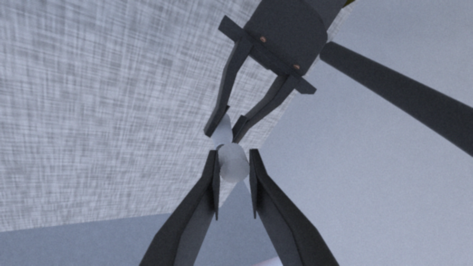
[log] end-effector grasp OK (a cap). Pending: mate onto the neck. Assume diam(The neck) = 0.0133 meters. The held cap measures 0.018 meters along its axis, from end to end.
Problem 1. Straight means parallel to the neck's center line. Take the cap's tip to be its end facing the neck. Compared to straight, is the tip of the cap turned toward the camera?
Yes
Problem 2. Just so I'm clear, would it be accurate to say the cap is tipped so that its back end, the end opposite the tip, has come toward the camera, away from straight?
No
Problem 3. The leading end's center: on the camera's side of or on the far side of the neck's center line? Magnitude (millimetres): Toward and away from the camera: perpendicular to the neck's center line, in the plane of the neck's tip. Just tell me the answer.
3.4 mm to the camera's side
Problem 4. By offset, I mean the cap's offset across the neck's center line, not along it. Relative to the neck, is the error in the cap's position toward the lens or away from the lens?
Toward the lens
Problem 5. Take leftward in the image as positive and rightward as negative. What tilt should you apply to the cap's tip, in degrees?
-5°
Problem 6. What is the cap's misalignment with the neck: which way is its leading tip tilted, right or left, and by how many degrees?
Left, 5 degrees
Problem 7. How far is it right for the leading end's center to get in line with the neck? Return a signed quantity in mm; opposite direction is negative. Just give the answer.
-5.3
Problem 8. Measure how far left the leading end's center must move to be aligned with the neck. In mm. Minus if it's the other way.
5.3
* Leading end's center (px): (230,154)
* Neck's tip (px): (223,150)
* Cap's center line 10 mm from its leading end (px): (233,163)
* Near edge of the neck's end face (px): (222,142)
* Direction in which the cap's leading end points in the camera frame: [-0.17, -0.46, 0.87]
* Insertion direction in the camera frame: [-0.08, -0.39, 0.92]
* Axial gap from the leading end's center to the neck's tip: 12.6 mm
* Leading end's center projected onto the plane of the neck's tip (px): (229,146)
